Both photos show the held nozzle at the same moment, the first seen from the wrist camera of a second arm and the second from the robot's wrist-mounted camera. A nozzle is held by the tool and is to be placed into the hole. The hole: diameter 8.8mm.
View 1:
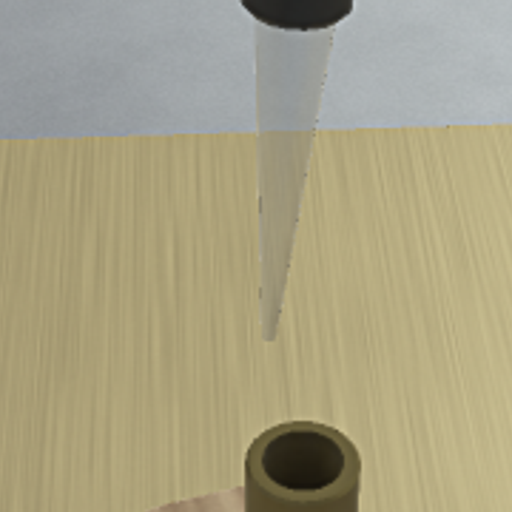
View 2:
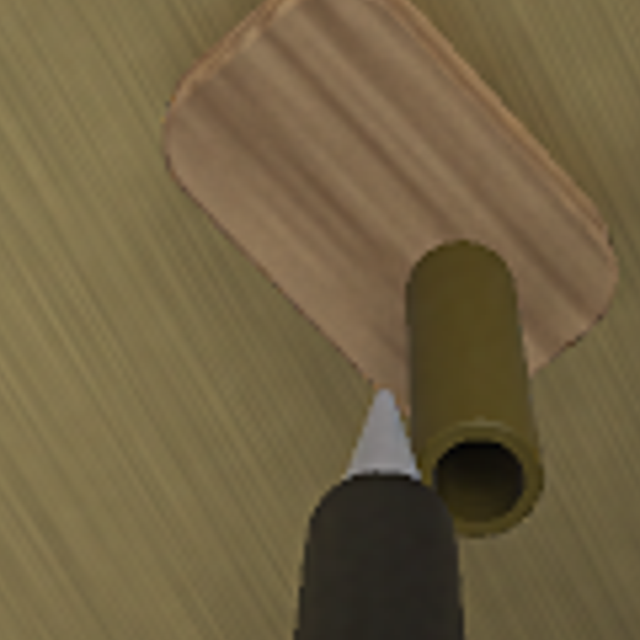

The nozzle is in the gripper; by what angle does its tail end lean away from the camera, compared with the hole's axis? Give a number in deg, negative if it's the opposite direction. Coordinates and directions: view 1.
10
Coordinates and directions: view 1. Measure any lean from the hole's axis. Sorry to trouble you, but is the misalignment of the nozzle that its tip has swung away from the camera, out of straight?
No
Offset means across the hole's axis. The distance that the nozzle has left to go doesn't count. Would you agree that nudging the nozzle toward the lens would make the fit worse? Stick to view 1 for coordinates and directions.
No
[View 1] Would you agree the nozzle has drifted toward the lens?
No
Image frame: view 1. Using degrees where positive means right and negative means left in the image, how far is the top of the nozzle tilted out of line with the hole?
3°
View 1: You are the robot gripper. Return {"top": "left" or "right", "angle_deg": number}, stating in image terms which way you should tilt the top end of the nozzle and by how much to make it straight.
{"top": "left", "angle_deg": 3}
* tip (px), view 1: (268,337)
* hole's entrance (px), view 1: (303,460)
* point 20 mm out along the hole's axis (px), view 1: (307,323)
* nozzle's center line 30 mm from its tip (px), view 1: (289,90)
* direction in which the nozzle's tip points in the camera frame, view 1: [-0.05, 0.82, 0.57]
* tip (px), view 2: (384,398)
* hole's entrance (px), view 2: (478,481)
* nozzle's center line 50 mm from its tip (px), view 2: (380,595)
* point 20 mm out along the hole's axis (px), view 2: (488,590)
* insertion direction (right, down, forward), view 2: [-0.01, -0.35, 0.94]
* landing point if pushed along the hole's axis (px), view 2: (383,374)
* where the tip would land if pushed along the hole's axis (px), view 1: (268,370)
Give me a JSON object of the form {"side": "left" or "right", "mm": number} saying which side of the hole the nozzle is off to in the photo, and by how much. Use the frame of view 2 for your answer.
{"side": "left", "mm": 8.2}
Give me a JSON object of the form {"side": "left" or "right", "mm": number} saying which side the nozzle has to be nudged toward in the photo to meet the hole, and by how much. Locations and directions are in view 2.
{"side": "right", "mm": 8.2}
